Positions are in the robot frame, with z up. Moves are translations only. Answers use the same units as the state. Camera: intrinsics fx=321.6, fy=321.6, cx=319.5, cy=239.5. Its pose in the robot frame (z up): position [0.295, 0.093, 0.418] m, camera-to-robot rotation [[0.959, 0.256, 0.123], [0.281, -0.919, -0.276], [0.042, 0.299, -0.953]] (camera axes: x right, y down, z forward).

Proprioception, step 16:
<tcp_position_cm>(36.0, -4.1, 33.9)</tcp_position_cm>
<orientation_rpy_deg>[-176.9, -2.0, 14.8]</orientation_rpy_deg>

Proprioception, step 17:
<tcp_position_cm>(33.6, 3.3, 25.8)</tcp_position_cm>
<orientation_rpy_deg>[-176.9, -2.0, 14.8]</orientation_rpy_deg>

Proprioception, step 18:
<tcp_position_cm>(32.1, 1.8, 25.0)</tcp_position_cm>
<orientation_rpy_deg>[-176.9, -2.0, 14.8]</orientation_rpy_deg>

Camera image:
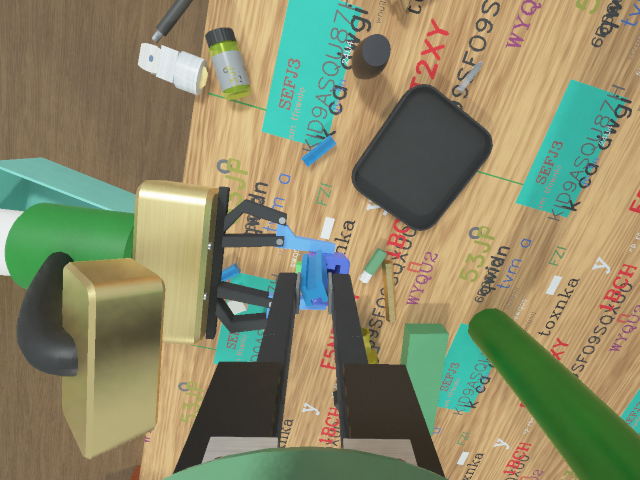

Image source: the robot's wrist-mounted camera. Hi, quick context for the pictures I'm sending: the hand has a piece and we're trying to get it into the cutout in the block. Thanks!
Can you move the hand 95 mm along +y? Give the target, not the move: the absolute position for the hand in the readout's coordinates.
(32.1, 11.3, 25.0)
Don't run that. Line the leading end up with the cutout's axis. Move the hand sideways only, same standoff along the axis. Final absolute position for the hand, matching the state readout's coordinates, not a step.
(33.5, 1.1, 25.1)
